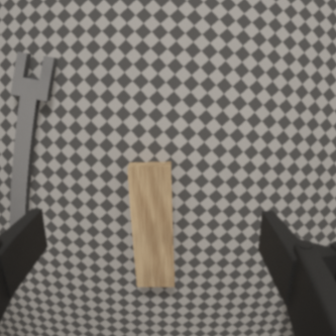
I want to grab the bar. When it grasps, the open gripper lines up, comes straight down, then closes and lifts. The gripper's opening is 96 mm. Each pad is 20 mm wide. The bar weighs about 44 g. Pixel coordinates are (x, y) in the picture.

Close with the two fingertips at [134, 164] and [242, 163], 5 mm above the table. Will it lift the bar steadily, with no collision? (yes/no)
no
